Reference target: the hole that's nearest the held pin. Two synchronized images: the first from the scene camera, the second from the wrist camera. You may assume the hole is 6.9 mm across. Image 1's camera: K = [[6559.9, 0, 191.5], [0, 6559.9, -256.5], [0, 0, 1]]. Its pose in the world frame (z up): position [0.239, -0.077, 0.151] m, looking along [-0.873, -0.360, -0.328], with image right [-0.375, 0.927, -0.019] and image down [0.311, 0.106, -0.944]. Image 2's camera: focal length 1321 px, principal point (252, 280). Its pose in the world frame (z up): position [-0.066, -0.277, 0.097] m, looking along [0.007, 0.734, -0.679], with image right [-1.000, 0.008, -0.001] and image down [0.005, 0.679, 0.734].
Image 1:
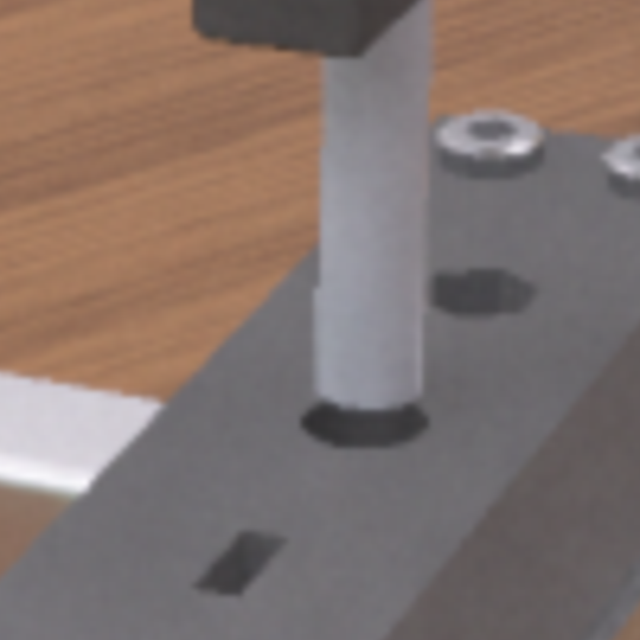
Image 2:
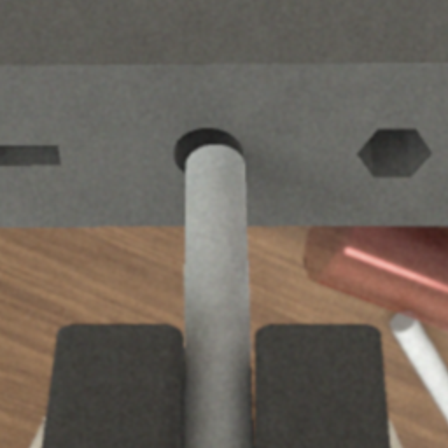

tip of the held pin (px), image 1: (368, 387)
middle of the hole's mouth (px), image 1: (364, 421)
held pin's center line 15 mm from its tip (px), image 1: (375, 126)
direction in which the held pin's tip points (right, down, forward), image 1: [-0.02, 0.95, 0.31]
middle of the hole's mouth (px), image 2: (208, 154)
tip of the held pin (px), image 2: (215, 166)
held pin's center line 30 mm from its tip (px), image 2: (218, 423)
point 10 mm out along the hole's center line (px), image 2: (205, 227)
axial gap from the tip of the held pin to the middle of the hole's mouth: 2 mm
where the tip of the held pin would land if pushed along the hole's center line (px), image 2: (215, 154)
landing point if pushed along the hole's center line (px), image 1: (369, 416)

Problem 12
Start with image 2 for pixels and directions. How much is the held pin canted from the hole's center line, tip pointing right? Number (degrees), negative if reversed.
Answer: -2

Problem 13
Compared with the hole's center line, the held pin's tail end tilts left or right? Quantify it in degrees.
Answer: right, 2°

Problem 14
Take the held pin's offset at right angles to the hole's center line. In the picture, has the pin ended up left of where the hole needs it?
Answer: No

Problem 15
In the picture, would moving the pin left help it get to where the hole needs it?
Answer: Yes

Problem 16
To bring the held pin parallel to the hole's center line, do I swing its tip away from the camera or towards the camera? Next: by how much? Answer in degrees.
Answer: away, 1°
